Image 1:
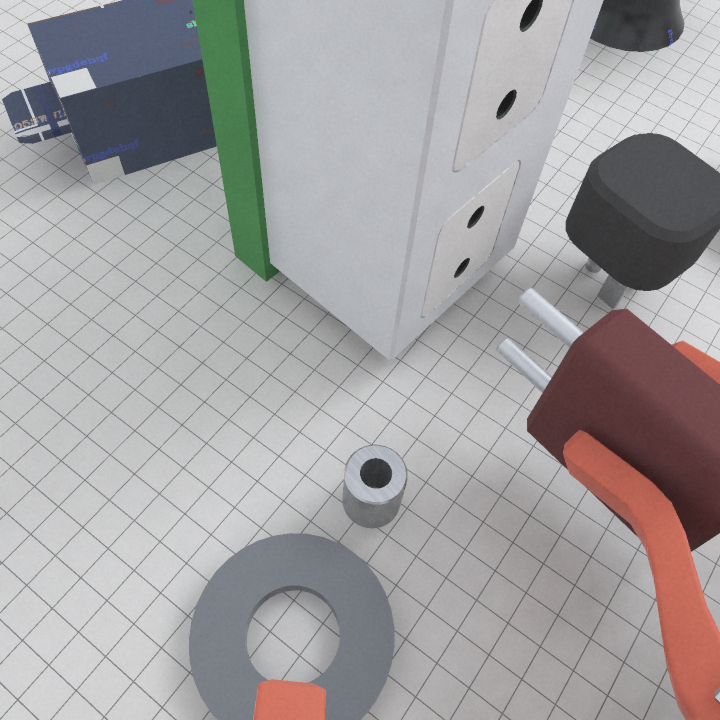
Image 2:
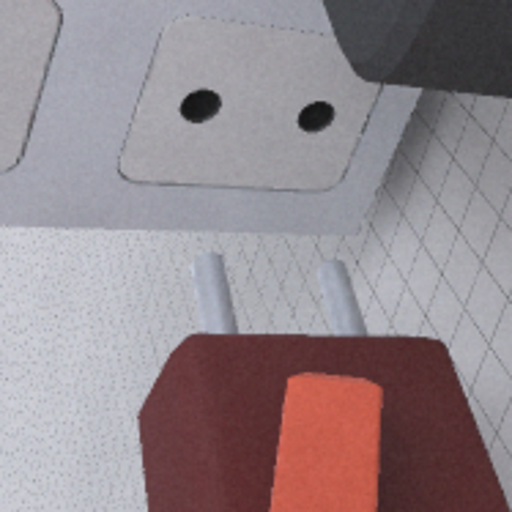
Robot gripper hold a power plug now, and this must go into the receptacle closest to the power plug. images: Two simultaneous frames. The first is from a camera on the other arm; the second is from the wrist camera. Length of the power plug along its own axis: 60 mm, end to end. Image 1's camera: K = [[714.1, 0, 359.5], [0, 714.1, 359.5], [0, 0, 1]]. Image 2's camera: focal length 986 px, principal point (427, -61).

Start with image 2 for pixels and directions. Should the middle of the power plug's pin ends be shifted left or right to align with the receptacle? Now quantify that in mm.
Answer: 5.9 mm right
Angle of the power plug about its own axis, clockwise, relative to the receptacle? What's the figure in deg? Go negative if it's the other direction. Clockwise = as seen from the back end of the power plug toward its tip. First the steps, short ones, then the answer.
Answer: Across its tip, its midline runs from (191, 259) to (343, 267)
Matched to the receptacle, that would run from (190, 262) to (344, 264)
So it's rolled about 3° clockwise
Answer: +3
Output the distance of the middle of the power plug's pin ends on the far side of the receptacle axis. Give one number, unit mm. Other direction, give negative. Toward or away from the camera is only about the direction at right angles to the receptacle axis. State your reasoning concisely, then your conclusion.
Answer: Image 2: tip at (270, 263), receptacle at (260, 111)
Image 1: tip at (512, 320), receptacle at (468, 243)
Let g be the gap along the axis, d the offset away from image 2's camera, and s the offset to the right in image 2
s ≈ -5.9 mm
In image 2 it looks 20.2 mm out along the axis: 0.64 g + 0.76 d + 0.02 s = 20.2
In image 1 it looks 18.2 mm out along the axis: 0.95 g - 0.03 d + 0.3 s = 18.2
Solving: g = 21.3 mm, d = 8.8 mm
Answer: +8.8
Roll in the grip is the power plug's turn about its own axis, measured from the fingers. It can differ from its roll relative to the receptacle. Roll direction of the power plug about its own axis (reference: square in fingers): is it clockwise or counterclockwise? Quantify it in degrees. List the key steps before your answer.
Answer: Across its tip, its midline runs from (191, 259) to (343, 267)
Square in the fingers, that would run from (186, 277) to (349, 250)
So it's rolled about 18° clockwise
Answer: 18 deg clockwise
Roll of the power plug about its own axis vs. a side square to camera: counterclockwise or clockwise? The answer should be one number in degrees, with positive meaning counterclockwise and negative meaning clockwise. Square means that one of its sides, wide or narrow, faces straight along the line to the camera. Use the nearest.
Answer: -32
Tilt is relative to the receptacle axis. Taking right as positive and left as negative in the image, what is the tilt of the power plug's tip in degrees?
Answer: 3°
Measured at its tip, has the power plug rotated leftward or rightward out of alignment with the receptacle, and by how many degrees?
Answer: Rightward, 3°
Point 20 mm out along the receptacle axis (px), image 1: (535, 291)
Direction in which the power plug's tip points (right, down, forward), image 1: [-0.65, -0.67, 0.36]
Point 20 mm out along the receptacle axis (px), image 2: (294, 199)
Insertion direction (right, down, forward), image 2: [-0.37, -0.46, 0.81]
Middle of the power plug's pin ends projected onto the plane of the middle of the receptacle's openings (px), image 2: (238, 165)
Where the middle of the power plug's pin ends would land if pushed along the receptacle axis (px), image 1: (441, 267)
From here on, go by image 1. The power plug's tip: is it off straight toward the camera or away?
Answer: Away, by 4°.
